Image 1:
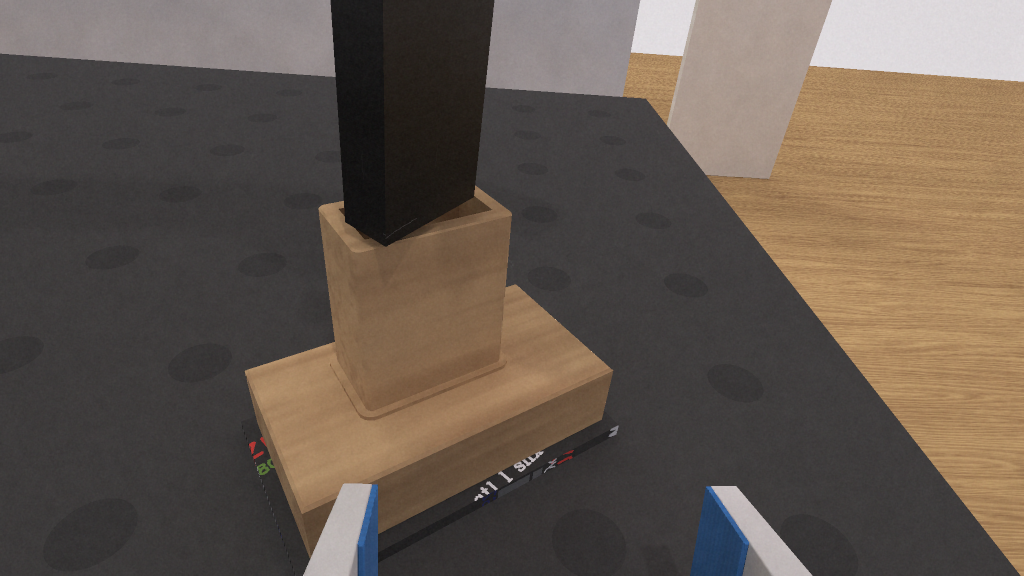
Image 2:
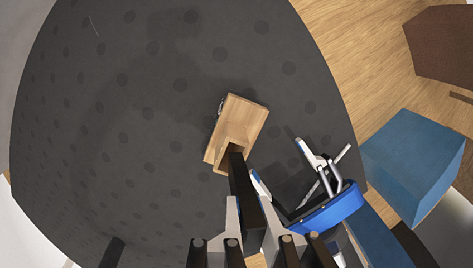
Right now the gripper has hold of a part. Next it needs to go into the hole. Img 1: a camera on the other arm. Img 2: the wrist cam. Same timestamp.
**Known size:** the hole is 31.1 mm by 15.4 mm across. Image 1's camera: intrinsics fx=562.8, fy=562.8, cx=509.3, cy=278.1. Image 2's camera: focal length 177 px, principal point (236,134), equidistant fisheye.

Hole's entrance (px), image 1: (417,209)
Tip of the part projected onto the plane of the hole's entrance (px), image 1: (413,221)
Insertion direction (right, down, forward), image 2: [-0.04, -0.37, 0.93]
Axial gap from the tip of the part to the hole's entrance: 2.2 mm
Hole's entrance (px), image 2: (230,158)

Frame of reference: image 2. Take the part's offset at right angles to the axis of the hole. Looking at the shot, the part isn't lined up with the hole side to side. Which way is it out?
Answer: Right

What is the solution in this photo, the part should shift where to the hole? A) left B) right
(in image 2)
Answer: A
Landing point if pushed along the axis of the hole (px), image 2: (234,163)
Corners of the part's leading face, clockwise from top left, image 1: (352,226), (436,184), (467,200), (385,246)
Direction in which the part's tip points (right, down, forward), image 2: [-0.15, -0.42, 0.90]
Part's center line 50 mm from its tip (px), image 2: (244,205)
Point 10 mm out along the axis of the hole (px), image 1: (416,168)

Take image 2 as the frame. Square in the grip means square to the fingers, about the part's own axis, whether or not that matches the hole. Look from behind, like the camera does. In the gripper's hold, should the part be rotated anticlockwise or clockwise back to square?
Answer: It should be rotated clockwise by 2 degrees.

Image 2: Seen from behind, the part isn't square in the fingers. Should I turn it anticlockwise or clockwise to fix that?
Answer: clockwise
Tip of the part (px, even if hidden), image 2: (234,164)
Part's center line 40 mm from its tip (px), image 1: (418,18)
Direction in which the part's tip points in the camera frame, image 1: [-0.13, 0.76, 0.63]

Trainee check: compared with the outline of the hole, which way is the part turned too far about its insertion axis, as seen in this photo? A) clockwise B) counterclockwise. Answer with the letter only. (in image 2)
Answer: B

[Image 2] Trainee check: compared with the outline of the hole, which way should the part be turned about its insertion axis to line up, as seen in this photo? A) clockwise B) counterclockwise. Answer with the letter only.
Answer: A
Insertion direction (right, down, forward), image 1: [-0.07, 0.83, 0.55]

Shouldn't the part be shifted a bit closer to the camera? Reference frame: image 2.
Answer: Yes

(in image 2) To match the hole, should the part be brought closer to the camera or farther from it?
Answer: Closer
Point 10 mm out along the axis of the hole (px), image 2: (230,164)

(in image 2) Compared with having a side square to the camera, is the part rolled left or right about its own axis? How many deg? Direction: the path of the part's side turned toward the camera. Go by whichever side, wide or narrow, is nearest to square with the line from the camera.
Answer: Right, 13 degrees
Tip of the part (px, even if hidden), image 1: (413,212)

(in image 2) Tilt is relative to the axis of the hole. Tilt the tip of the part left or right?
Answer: Right

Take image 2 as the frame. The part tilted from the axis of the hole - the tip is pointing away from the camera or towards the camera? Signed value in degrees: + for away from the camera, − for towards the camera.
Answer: -3

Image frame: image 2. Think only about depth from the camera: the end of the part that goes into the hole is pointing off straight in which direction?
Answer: Toward the camera

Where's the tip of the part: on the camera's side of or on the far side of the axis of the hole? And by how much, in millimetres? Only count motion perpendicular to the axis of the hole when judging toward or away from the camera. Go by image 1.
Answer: Camera's side, 5.9 mm

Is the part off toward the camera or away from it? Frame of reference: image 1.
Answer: toward

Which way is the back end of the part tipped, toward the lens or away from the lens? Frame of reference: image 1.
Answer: Toward the lens

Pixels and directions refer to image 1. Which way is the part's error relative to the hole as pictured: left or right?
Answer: Left

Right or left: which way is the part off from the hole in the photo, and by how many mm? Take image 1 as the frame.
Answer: Left, 0.9 mm
